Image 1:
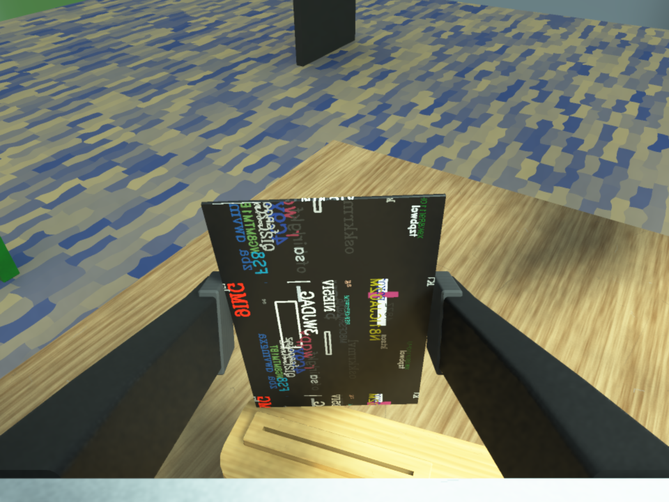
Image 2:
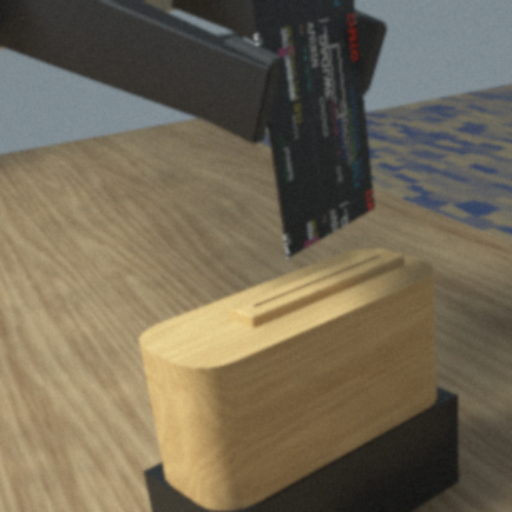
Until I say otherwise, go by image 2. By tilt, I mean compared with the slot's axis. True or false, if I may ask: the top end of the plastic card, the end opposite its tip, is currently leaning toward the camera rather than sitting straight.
False
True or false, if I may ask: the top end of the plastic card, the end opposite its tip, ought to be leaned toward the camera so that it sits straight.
True
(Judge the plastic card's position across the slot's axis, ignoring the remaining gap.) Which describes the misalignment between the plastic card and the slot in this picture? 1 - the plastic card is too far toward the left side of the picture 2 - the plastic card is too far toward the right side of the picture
2
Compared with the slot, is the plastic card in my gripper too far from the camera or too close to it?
It's too close to the camera.
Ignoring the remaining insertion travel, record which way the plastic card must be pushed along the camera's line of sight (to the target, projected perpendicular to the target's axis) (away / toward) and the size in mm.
Away, 4.0 mm
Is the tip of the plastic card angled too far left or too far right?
Too far right
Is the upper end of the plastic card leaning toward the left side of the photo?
Yes
